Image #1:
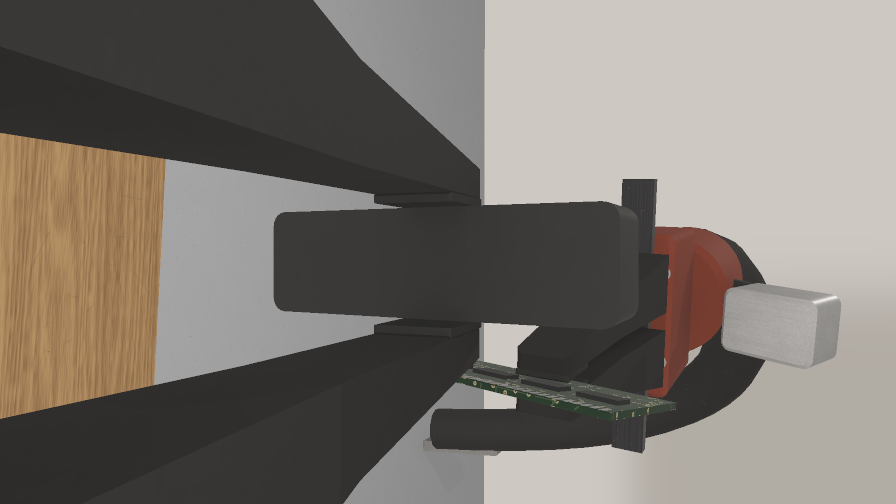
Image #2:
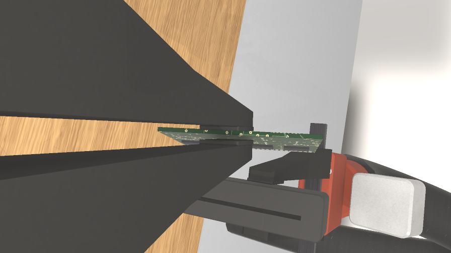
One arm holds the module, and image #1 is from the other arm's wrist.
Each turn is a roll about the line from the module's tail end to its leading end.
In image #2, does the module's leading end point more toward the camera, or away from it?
away

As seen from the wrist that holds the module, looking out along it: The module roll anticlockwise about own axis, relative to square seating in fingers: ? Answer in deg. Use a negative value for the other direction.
-1

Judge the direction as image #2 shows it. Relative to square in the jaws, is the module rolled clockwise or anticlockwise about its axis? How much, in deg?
clockwise, 1°

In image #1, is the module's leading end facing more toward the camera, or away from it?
toward
